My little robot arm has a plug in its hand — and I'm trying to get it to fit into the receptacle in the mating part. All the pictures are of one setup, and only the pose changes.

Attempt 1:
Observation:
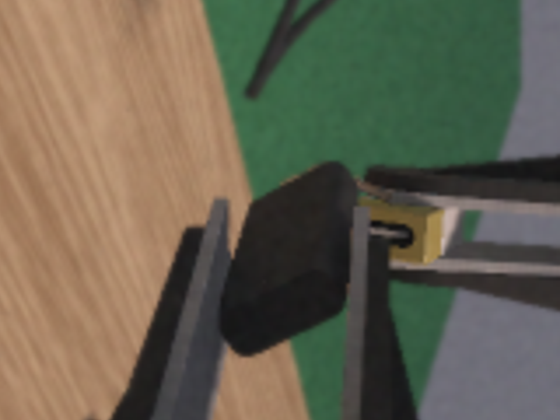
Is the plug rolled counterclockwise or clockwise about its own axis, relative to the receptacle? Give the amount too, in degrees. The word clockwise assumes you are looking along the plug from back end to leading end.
Counterclockwise, 32 degrees
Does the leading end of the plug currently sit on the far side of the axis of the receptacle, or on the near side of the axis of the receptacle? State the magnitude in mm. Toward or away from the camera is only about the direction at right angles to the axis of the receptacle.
Far side, 7.8 mm
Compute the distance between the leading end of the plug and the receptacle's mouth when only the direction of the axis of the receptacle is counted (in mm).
0.8 mm

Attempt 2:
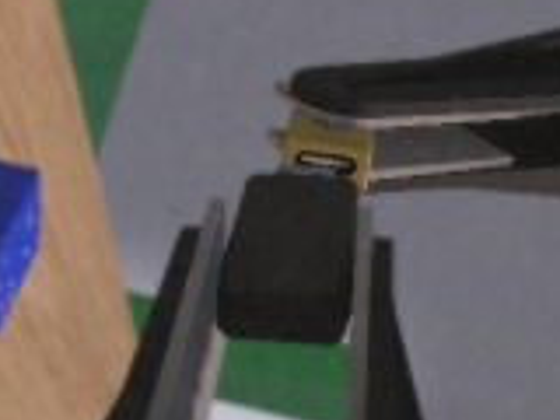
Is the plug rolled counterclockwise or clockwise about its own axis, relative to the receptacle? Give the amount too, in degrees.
Counterclockwise, 6 degrees
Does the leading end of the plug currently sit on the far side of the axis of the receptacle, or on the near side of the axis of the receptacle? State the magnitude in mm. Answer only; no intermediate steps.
Near side, 1.6 mm
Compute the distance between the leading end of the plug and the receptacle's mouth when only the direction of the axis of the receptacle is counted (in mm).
8.7 mm

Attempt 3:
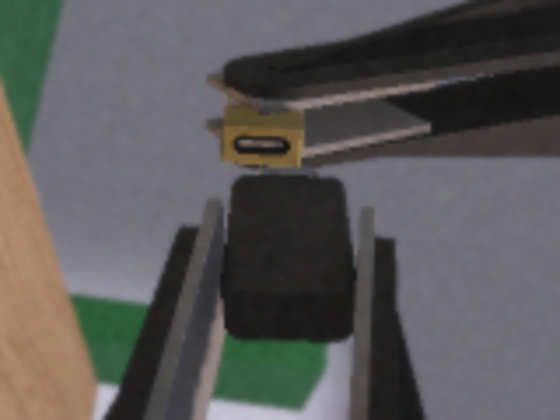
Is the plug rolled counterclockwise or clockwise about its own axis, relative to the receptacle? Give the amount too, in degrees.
Counterclockwise, 2 degrees
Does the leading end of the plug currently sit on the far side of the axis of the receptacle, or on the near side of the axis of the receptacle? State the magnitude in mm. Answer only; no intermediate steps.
Near side, 3.9 mm
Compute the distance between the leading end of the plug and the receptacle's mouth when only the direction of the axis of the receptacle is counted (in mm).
20.0 mm

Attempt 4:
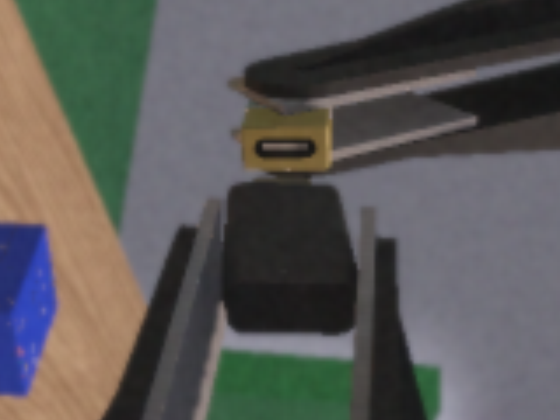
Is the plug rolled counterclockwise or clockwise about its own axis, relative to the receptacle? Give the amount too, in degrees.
Clockwise, 3 degrees
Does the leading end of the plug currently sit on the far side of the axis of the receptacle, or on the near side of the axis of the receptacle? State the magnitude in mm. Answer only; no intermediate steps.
Far side, 2.3 mm
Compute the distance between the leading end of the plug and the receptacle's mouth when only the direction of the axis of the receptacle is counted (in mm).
8.3 mm

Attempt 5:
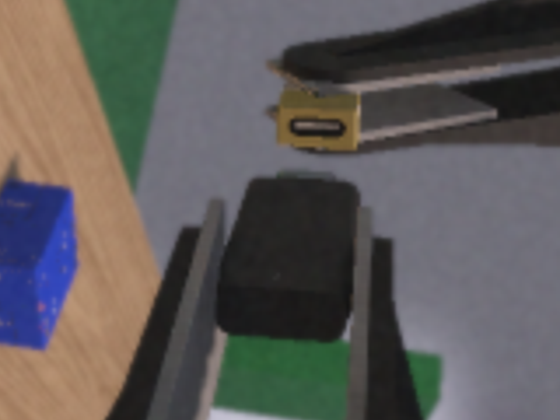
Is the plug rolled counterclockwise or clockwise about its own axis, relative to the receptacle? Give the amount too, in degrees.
0 degrees
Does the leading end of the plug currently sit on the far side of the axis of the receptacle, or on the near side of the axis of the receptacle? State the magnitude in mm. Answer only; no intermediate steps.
0.0 mm
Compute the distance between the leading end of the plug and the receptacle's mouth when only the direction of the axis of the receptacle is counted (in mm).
20.5 mm
